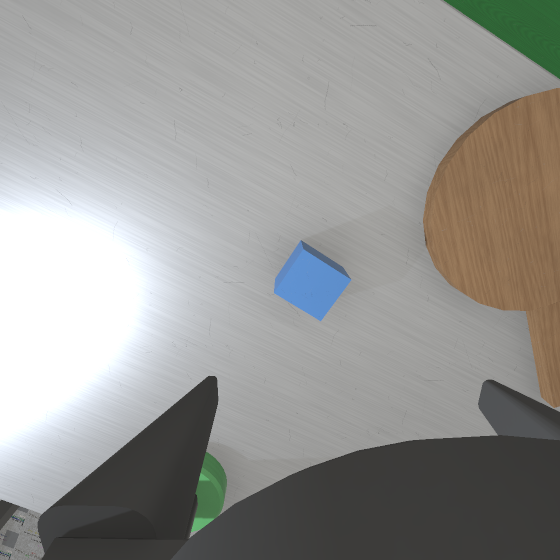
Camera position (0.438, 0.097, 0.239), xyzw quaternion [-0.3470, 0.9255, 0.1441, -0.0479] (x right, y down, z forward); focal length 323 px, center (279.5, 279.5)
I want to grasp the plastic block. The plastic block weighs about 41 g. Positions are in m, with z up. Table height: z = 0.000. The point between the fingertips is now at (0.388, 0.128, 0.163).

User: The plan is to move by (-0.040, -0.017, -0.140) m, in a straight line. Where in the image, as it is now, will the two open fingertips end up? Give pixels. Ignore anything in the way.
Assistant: (316, 282) and (419, 283)

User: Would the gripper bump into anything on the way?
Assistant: Yes
